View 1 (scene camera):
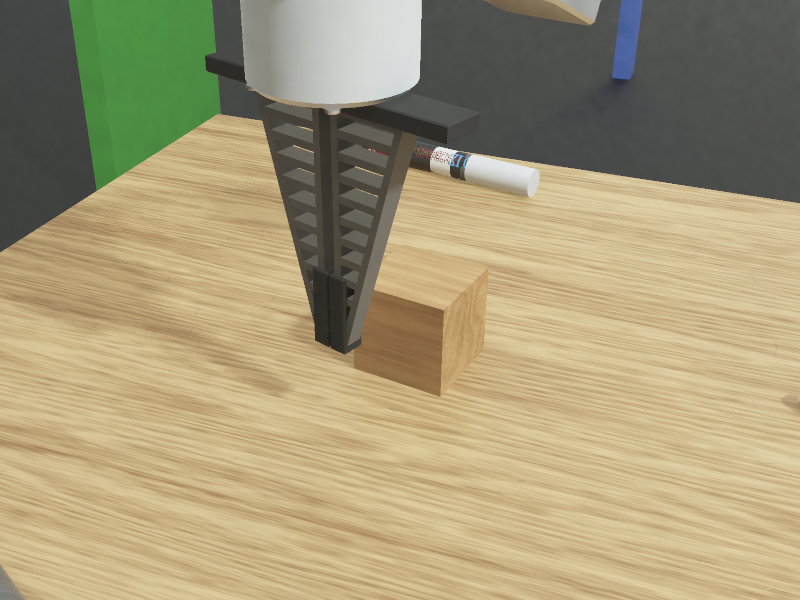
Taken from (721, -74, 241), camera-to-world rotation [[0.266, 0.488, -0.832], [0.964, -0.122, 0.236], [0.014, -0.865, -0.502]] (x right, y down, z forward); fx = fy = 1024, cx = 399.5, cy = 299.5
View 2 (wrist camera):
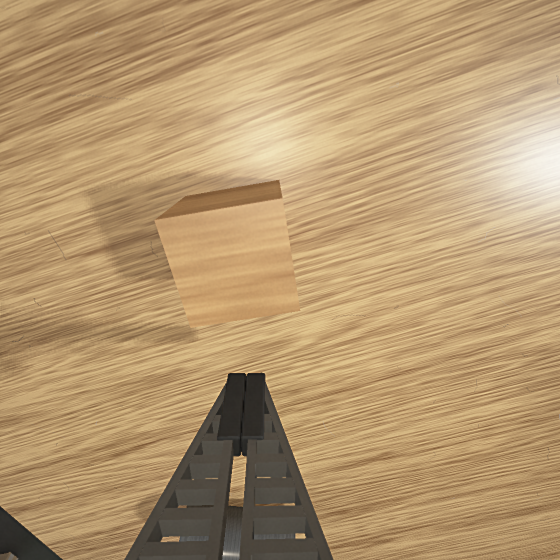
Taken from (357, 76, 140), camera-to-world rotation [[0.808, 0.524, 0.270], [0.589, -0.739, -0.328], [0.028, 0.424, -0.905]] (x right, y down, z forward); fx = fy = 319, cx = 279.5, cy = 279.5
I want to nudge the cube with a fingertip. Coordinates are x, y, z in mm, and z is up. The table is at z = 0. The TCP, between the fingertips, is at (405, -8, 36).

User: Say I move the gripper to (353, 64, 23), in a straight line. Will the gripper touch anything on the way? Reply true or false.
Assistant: true

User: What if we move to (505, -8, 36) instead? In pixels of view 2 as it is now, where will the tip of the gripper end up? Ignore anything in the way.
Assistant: (410, 467)

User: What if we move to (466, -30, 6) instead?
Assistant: (316, 414)
